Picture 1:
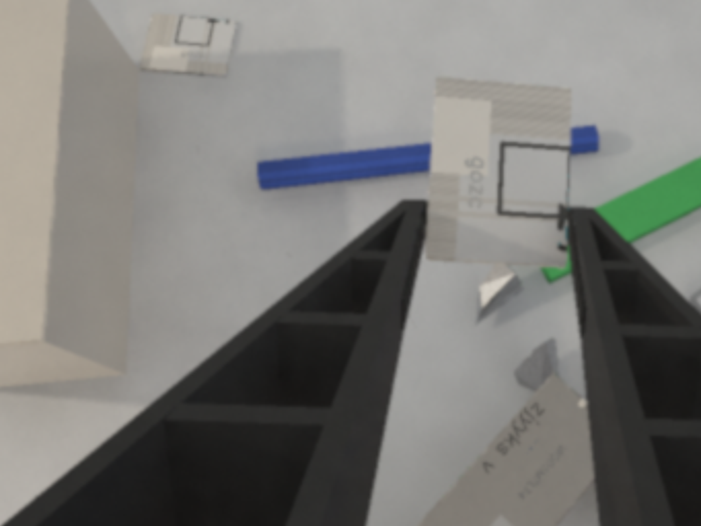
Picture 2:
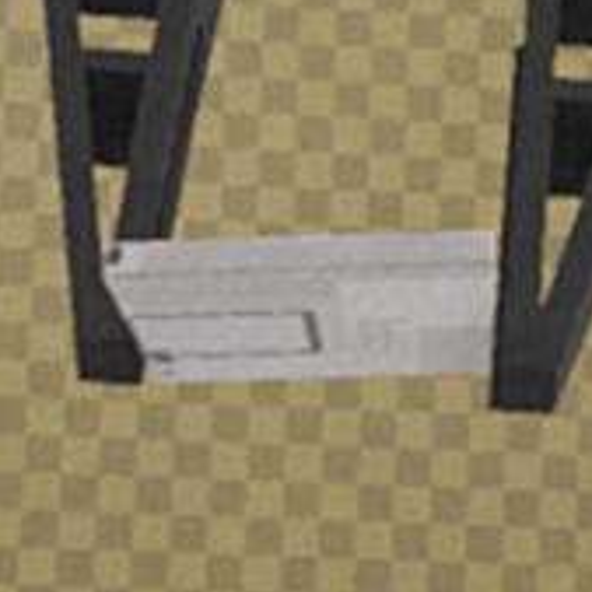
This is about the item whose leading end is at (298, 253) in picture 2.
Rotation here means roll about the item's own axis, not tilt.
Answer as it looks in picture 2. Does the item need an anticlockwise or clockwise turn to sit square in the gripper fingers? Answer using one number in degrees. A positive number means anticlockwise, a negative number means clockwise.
-6
